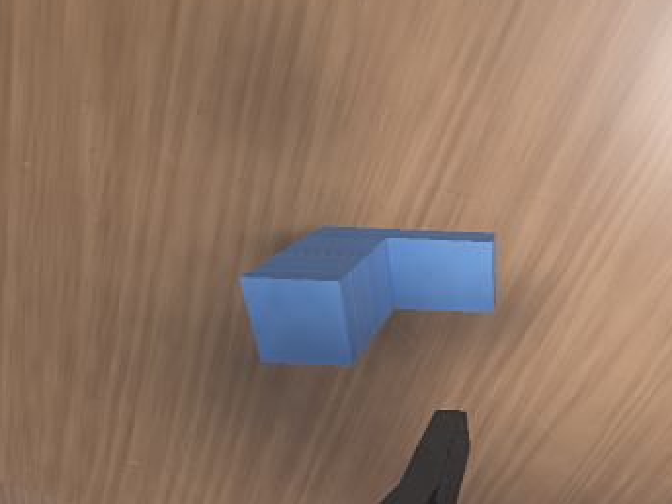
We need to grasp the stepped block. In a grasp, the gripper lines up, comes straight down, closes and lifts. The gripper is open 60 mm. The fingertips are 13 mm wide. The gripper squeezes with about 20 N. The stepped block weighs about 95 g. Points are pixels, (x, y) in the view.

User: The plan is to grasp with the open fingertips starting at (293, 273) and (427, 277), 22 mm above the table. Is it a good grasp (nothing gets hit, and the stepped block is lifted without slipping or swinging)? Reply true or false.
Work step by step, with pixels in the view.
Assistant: Way in: clear.
The fingers overlap it by 47 mm from their tips.
Width at the pads: 34 mm
Once gripped, the pads press on it head-on.
Weight: about 95 g
Center of mass: (363, 284), 10 mm horizontally from the middle of where it's gripped
The pads can hold that.
Answer: true
